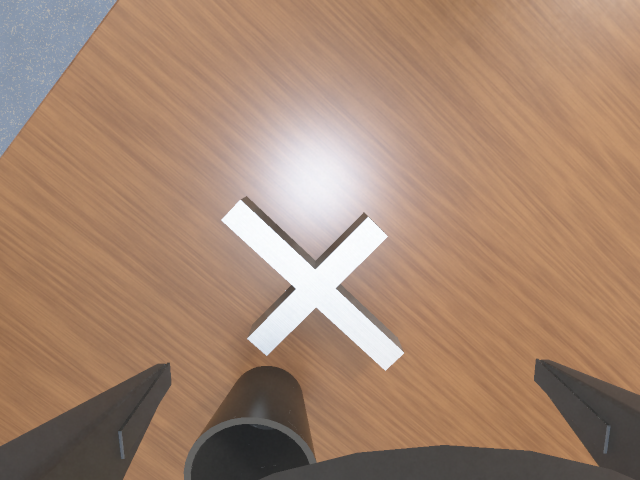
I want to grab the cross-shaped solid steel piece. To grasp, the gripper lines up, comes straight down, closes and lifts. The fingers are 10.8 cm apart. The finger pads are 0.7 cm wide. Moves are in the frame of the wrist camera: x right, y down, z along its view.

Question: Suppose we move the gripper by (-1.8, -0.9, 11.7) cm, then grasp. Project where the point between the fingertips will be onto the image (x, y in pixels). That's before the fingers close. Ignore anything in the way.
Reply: (304, 292)

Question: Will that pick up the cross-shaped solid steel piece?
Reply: No

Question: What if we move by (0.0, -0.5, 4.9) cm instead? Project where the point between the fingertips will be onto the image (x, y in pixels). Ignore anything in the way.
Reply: (343, 323)

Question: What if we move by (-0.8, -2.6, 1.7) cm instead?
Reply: (324, 278)

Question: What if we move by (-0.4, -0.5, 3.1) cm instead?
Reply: (335, 331)

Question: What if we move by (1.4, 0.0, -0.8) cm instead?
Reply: (406, 379)

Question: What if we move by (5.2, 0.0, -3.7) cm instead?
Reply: (613, 424)

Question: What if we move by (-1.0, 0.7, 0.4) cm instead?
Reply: (320, 389)

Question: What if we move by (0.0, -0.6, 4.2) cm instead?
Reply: (344, 324)

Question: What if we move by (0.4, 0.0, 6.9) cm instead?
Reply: (351, 325)
